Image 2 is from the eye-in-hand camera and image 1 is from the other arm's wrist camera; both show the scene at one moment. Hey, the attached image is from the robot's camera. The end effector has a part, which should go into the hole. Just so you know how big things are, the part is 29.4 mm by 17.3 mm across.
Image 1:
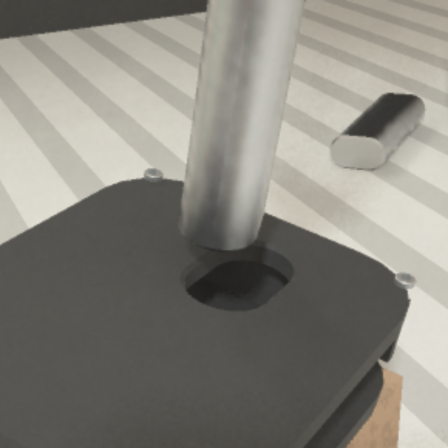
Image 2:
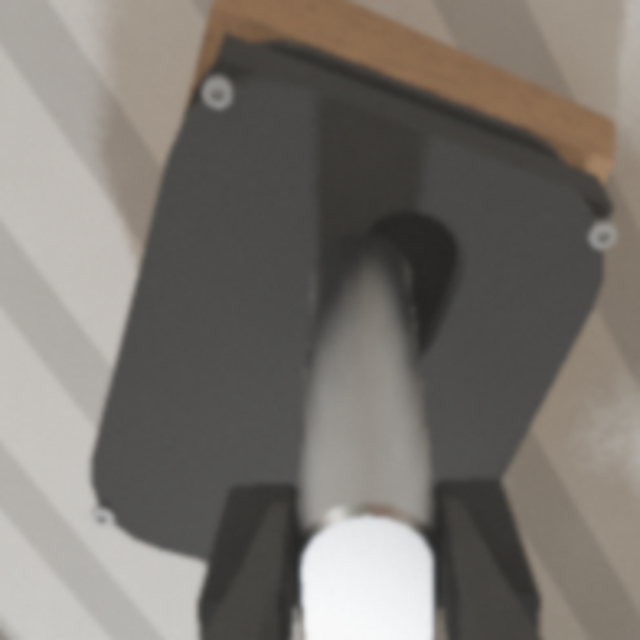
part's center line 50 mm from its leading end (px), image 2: (365, 461)
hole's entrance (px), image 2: (396, 293)
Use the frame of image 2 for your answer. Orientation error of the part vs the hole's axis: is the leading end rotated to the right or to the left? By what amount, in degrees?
0°
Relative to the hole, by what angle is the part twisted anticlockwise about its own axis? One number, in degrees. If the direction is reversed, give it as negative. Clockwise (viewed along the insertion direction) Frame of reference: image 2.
21
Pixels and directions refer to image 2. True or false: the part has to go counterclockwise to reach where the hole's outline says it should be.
False.
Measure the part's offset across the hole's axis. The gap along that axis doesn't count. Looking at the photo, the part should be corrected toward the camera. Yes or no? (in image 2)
No
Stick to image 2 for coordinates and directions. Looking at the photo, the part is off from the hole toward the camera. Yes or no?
Yes
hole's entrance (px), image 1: (241, 272)
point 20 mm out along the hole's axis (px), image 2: (400, 343)
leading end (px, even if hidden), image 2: (361, 309)
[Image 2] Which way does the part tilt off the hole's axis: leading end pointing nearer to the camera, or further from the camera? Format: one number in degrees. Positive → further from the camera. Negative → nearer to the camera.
0
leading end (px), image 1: (221, 221)
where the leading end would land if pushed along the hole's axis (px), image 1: (215, 262)
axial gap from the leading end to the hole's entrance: 11 mm
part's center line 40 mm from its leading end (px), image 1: (251, 42)
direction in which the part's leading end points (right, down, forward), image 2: [-0.01, -0.61, 0.79]
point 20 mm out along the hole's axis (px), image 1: (255, 194)
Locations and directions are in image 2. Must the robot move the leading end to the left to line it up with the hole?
no
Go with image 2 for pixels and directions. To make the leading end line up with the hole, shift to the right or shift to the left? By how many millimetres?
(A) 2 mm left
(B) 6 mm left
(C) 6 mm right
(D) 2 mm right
C
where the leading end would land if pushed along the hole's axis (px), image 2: (361, 284)
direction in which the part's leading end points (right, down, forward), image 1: [-0.13, 0.78, 0.61]
